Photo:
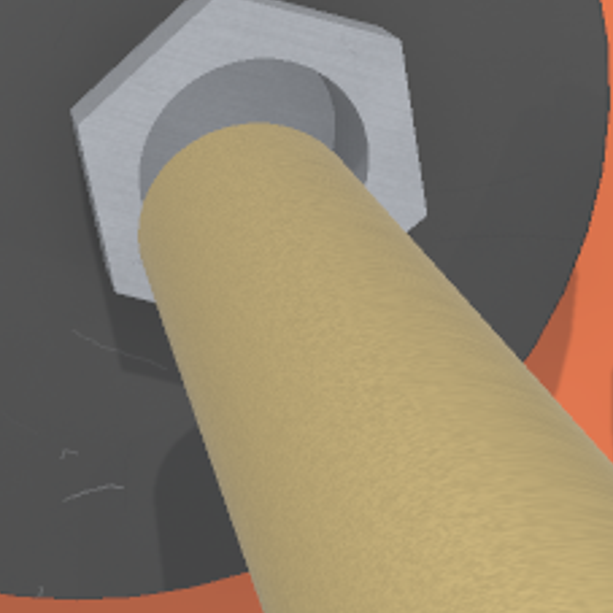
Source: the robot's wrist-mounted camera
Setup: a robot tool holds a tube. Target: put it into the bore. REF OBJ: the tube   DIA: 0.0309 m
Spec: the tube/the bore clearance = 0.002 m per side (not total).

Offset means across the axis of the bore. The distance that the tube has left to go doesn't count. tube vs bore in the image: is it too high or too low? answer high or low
low
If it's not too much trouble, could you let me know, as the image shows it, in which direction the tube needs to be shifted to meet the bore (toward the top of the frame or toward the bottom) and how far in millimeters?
Toward the top of the frame, 2.2 mm
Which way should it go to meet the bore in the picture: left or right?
Right
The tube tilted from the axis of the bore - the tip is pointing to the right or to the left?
right
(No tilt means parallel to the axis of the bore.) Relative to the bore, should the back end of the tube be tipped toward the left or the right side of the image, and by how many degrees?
Toward the right side, 3 degrees
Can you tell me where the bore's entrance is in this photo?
(253, 170)
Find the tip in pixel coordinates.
(249, 230)
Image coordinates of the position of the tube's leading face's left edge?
(138, 227)
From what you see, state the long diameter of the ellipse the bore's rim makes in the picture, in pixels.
236 px
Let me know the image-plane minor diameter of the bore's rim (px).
211 px
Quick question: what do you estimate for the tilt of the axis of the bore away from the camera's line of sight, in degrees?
21°
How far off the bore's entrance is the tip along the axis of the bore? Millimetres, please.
22.6 mm
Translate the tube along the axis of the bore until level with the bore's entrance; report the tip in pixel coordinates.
(216, 183)
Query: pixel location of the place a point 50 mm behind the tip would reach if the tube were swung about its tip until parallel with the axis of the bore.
(349, 374)
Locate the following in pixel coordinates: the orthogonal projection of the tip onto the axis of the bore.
(289, 216)
